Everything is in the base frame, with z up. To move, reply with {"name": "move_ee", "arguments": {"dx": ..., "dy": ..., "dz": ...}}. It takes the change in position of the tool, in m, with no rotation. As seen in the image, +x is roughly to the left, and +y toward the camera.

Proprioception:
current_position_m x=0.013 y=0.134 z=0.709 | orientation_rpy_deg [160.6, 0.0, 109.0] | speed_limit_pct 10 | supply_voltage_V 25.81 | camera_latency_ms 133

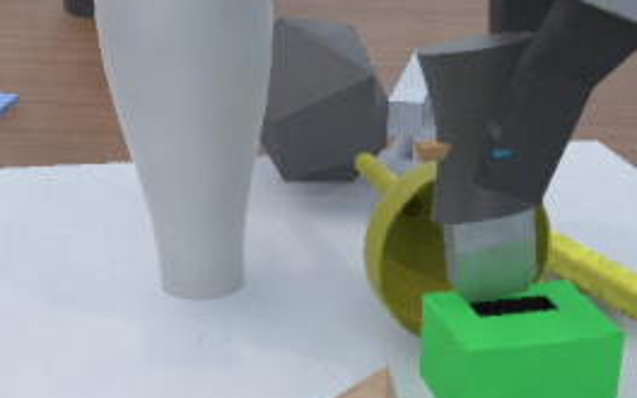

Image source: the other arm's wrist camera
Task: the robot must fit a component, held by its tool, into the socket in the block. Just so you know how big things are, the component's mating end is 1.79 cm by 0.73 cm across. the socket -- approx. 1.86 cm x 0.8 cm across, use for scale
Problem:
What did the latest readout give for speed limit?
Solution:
10%
